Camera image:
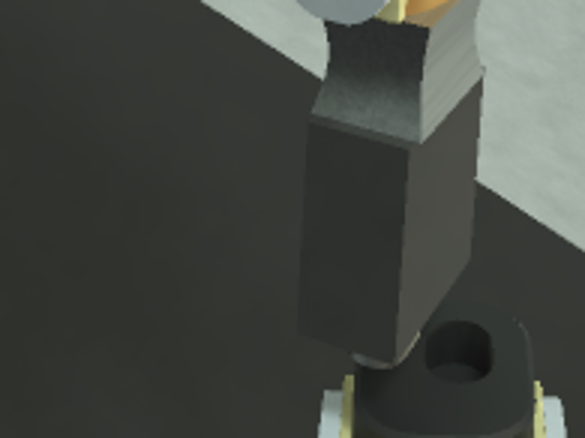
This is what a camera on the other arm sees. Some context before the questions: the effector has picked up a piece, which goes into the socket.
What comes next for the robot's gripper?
Turn the piece 23 deg counterclockwise, as seen from its rear end. Move the piece 0.94 cm right and 0.07 cm towards the camera. Then push it straight in.
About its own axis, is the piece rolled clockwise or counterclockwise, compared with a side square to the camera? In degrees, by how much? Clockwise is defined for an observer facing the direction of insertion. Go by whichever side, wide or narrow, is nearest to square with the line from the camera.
Clockwise, 22 deg
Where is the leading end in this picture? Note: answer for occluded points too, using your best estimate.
[383, 341]
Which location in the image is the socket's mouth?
[458, 350]
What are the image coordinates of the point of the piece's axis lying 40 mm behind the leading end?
[403, 55]
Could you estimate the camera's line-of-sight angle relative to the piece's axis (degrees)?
51 deg
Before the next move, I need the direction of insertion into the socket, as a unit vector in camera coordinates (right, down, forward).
[-0.04, 0.84, 0.55]
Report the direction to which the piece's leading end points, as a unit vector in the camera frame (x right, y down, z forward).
[-0.07, 0.84, 0.54]
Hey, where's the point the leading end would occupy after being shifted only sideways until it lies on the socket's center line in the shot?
[458, 349]
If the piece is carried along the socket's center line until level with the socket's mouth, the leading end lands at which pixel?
[383, 343]
